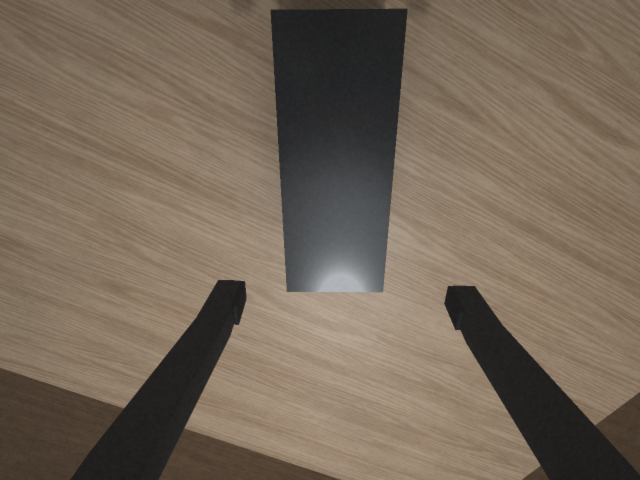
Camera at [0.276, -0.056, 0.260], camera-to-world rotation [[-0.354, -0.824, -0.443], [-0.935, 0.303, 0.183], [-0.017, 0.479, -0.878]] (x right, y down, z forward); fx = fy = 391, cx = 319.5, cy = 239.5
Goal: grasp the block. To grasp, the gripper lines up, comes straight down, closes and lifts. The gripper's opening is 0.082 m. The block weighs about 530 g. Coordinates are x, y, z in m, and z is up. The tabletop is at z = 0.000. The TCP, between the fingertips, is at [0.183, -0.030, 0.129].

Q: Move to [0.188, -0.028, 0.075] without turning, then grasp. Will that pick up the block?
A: No.

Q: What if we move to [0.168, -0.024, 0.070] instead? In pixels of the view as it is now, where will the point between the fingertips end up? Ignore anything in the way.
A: [340, 253]

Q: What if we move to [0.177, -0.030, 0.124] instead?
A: [349, 294]

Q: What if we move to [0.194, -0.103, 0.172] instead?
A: [596, 279]

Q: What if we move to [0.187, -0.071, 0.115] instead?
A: [434, 236]

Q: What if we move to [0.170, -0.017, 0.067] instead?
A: [326, 251]

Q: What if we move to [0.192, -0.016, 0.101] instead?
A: [308, 251]

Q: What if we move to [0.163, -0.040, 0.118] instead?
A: [379, 305]

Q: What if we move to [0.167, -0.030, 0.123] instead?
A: [356, 312]
